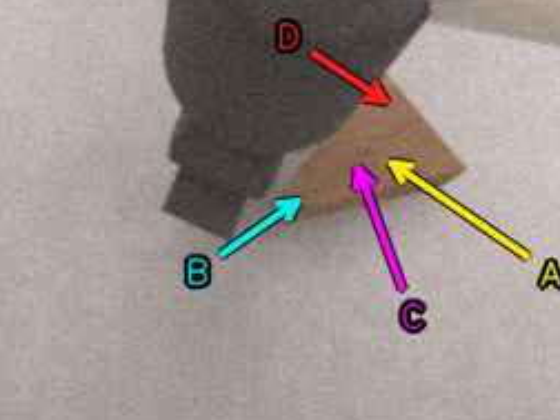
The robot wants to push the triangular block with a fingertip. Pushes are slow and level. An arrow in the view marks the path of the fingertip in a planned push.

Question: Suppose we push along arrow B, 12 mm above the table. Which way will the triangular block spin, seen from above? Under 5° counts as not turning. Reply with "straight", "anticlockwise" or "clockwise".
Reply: straight
